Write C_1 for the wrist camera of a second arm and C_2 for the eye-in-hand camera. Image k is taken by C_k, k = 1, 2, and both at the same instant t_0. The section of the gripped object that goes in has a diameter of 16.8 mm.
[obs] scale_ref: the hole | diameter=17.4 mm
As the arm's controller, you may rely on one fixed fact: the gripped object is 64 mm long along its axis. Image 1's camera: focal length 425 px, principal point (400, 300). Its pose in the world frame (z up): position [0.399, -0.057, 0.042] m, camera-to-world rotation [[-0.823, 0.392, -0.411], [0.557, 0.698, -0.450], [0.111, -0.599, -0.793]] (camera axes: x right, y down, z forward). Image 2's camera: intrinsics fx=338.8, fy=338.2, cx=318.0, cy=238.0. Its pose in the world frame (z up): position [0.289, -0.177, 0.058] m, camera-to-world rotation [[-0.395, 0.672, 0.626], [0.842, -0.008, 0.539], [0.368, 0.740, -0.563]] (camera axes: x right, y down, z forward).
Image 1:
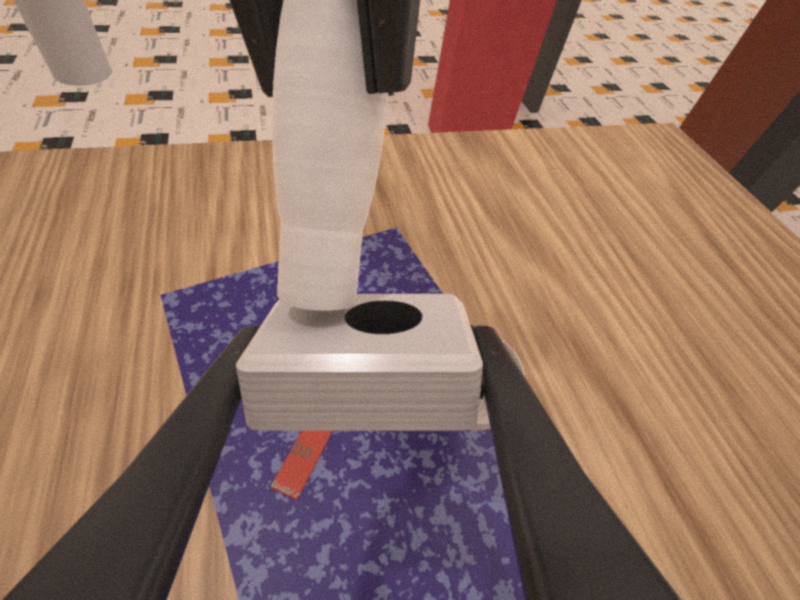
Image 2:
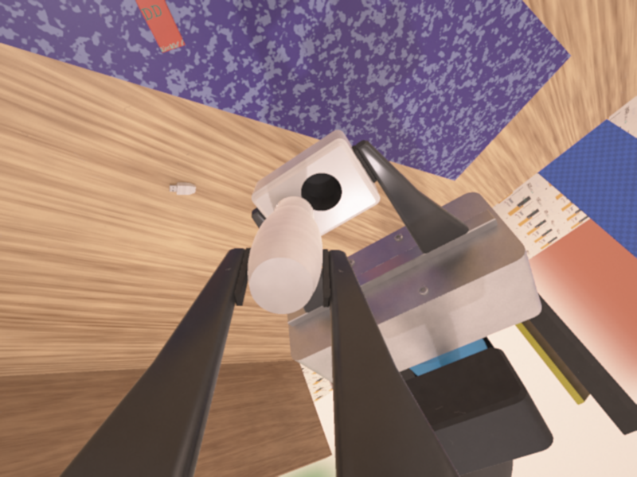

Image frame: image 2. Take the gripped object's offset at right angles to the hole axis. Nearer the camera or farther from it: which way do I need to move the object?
Nearer the camera.
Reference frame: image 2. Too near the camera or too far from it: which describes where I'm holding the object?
Too far from it.
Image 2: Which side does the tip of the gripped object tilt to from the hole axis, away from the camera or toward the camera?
away
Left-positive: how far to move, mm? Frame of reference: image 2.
-11 mm
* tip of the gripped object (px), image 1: (317, 299)
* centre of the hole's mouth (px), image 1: (383, 315)
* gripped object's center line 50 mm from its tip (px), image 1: (335, 44)
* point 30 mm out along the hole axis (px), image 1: (381, 177)
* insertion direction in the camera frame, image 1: [0.00, 0.92, 0.40]
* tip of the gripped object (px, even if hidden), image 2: (293, 215)
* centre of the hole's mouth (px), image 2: (321, 192)
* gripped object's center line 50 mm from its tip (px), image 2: (285, 263)
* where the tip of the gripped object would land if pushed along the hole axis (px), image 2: (294, 210)
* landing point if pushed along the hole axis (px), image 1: (318, 317)
